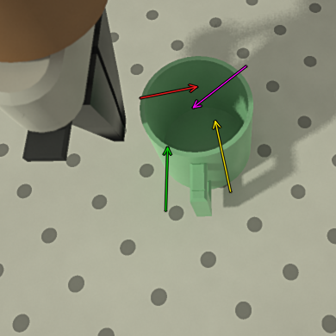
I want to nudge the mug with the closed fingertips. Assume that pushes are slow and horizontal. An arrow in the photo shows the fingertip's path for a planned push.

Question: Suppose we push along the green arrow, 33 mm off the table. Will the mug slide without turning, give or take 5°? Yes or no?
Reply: No
